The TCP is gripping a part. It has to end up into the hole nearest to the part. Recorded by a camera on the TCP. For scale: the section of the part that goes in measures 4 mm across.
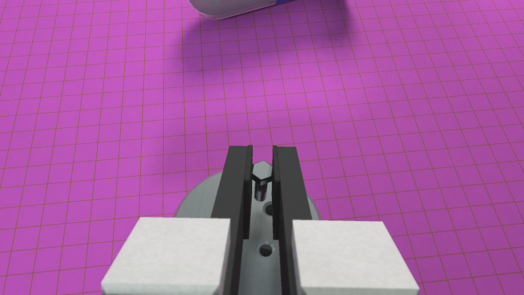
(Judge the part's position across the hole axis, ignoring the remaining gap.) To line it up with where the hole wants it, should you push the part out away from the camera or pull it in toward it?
Pull in
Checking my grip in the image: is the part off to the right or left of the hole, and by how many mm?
Left, 4 mm
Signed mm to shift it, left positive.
-4 mm
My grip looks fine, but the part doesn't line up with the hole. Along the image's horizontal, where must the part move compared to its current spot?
To the right of it.
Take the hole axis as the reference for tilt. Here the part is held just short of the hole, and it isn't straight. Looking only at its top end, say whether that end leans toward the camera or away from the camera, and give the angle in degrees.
Toward the camera, 3.0°
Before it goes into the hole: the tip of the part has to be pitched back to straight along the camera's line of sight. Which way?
Toward the lens
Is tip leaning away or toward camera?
away
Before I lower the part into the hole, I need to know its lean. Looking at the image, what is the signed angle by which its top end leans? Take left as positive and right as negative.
-2.0°
